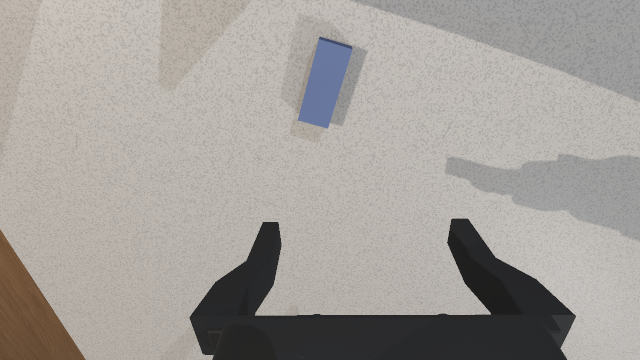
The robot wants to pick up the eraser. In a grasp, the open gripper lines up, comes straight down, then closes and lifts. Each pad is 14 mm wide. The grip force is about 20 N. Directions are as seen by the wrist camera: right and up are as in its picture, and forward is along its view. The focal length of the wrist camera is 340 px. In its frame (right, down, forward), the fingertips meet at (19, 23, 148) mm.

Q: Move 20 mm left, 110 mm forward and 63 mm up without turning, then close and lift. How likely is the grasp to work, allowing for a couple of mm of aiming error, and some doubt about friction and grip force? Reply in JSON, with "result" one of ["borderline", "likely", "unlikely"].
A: {"result": "borderline"}

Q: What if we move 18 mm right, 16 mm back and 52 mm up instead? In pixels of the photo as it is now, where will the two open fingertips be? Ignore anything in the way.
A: (321, 108) and (512, 101)

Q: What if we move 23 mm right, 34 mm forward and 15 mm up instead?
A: (329, 197) and (468, 194)

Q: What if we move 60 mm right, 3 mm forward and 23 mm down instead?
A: (415, 284) and (584, 283)

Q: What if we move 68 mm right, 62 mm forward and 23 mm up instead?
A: (400, 181) and (522, 178)

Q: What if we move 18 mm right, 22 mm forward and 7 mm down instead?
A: (321, 241) and (468, 239)

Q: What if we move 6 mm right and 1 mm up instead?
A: (293, 231) and (462, 228)
